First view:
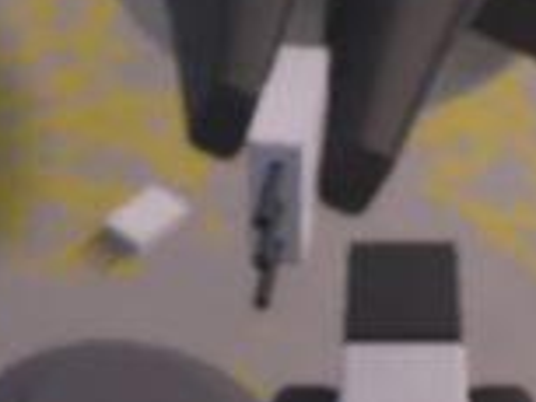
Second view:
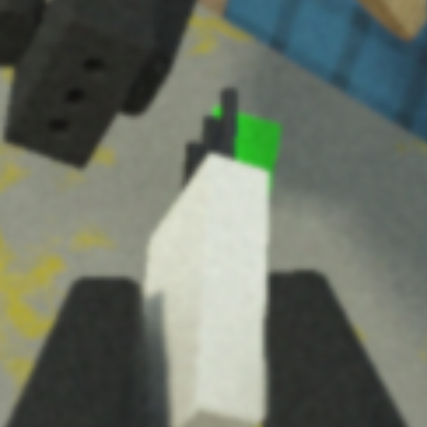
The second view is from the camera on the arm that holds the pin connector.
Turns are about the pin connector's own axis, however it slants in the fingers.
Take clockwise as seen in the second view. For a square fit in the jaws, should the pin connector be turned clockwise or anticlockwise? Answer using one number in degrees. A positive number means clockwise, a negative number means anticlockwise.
-25

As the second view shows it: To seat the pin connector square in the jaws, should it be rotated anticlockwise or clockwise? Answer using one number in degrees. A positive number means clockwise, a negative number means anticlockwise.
-25

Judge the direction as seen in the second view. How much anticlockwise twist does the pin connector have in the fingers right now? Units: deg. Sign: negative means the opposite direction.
-25

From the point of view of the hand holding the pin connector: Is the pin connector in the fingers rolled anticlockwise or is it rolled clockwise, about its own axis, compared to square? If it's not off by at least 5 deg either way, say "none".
Clockwise
